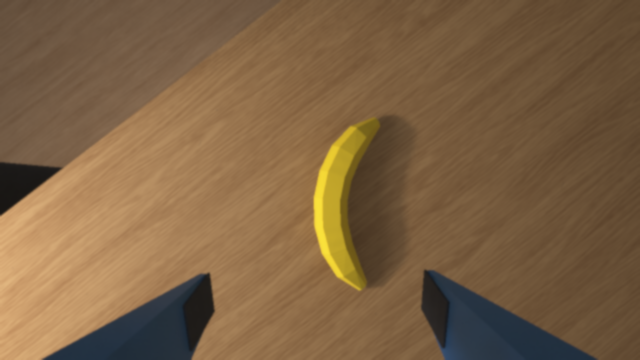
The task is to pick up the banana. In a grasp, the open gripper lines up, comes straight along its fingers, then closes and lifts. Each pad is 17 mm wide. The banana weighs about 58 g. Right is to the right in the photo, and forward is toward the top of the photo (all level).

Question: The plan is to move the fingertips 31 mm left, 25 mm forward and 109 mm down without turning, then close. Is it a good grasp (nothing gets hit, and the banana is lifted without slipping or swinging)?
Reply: No
